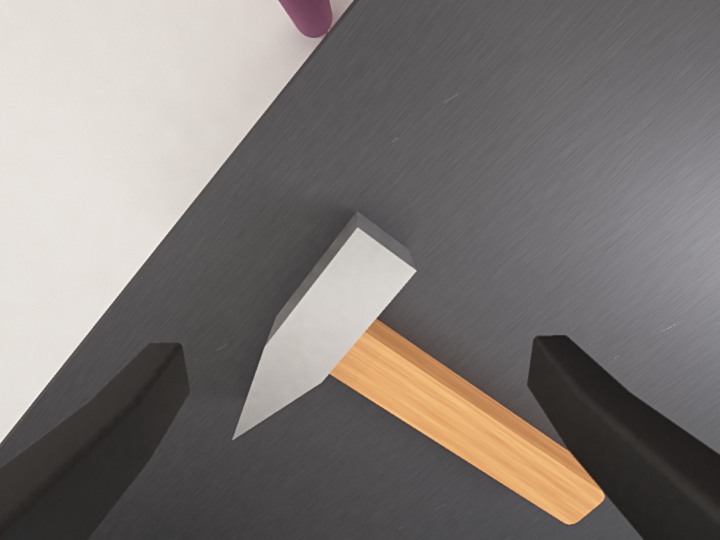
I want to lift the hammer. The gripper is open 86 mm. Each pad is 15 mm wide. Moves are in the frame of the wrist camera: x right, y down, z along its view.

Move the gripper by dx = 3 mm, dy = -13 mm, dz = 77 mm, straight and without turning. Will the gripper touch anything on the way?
No

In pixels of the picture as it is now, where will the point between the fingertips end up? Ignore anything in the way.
[366, 296]

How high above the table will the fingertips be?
37 mm

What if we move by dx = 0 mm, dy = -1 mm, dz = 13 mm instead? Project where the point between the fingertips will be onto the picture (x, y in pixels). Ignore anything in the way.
[358, 351]

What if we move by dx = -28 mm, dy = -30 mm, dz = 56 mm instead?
[286, 254]

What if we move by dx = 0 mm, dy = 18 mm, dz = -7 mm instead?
[358, 447]

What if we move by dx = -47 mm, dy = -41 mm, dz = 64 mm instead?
[239, 227]

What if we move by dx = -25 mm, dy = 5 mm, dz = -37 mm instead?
[208, 446]

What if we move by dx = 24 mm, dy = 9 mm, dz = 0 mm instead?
[455, 402]

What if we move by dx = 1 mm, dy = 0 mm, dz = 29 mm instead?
[360, 346]
